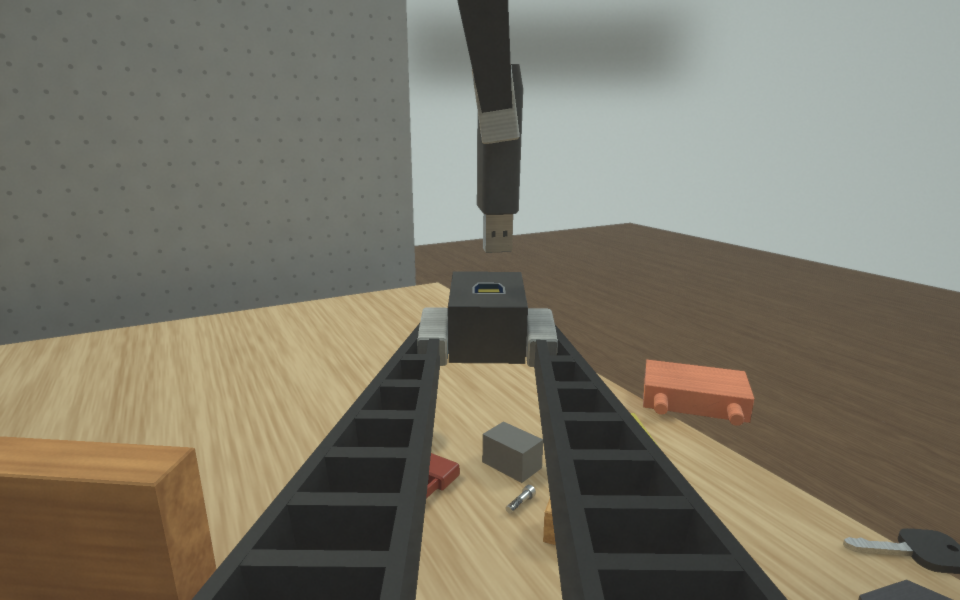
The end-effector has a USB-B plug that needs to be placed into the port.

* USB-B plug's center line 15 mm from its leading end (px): [497, 199]
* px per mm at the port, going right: 3.3
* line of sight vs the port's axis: 68°
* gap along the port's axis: 11.8 mm
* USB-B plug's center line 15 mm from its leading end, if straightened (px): [497, 199]
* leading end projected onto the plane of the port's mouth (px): [495, 285]
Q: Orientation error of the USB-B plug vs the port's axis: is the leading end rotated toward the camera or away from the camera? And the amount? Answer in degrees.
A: 0°
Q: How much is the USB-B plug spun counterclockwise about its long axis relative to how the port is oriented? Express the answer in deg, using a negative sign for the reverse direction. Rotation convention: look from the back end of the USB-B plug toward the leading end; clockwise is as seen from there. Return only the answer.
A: 11
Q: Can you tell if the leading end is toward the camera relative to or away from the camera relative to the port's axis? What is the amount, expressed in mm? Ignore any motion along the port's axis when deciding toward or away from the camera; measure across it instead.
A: 2.4 mm away
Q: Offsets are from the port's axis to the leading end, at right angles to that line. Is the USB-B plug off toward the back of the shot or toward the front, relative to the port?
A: Toward the back
